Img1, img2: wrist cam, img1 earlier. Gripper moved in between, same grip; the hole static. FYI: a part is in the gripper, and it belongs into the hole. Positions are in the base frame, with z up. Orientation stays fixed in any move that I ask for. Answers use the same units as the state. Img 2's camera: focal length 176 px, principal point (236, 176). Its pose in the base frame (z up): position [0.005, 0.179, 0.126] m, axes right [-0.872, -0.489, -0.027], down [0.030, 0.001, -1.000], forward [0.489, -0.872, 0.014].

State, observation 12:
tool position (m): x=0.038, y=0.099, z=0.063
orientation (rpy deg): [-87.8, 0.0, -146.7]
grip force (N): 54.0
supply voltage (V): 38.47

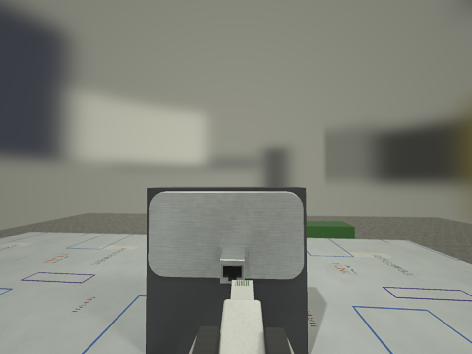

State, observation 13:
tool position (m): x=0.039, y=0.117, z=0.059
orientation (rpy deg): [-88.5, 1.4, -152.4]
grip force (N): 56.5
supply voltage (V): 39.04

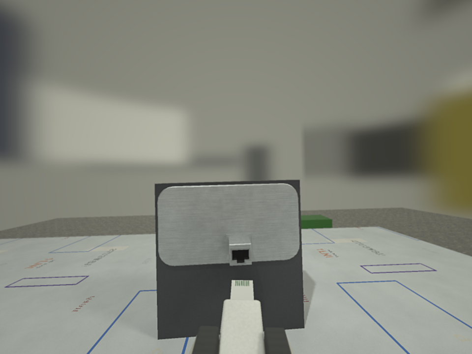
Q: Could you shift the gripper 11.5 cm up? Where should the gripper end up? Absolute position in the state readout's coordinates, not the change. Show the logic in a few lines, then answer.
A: Now at x=0.039, y=0.117, z=0.059
Move by x=0.000, y=0.000, z=0.115
x: 0.039 + 0.000 = 0.039
y: 0.117 + 0.000 = 0.117
z: 0.059 + 0.115 = 0.174
Final answer: x=0.039, y=0.117, z=0.174
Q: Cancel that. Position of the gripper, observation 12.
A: x=0.038, y=0.099, z=0.063
